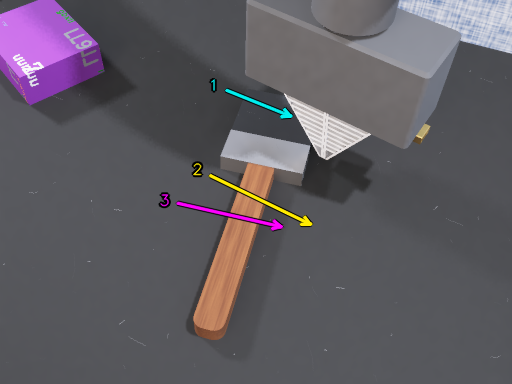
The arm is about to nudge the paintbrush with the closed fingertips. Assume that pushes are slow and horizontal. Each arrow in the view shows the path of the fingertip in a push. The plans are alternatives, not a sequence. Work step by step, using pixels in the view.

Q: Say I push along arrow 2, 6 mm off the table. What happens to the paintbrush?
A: Center of mass: (260, 172)
Path: (210, 175) to (310, 224)
Looking along the push, its line passes 20 mm right of the center of mass.
Pushing on the right turns it counterclockwise.
Answer: It slides, and turns counterclockwise by about 35° (seen from above).

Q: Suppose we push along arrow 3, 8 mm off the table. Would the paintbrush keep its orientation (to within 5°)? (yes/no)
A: Center of mass: (260, 172)
Path: (178, 203) to (281, 226)
Looking along the push, its line passes 41 mm right of the center of mass.
Pushing on the right turns it counterclockwise.
Answer: no
